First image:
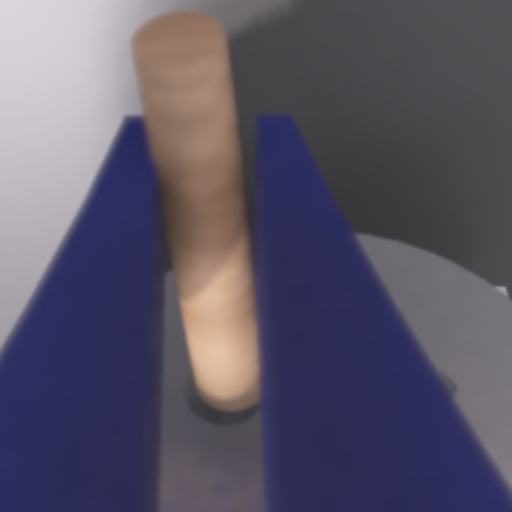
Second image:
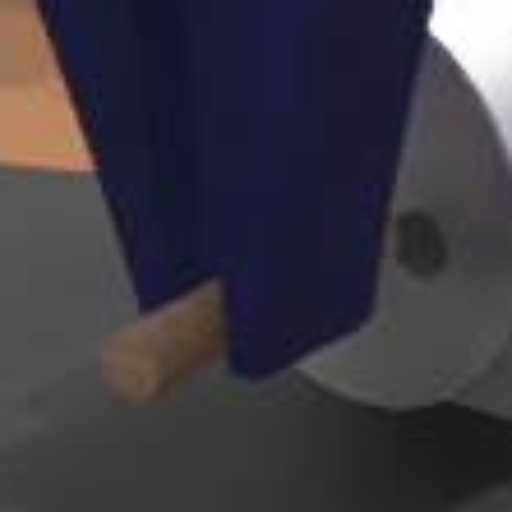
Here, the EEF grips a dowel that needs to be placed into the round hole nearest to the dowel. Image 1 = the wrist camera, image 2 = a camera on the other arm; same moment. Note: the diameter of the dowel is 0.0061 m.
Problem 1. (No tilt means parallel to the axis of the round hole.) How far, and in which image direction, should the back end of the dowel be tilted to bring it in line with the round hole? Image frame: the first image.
6° to the right

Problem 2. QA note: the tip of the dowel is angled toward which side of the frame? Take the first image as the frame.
Right

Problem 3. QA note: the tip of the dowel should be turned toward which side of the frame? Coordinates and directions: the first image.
Left

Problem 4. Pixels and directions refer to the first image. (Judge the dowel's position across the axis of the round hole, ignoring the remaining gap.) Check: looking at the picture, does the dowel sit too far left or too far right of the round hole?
Too far right

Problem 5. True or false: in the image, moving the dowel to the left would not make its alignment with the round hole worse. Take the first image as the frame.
True

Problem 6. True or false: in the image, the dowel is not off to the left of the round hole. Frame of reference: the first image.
True

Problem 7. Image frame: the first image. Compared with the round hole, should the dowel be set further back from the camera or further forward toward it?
Further back
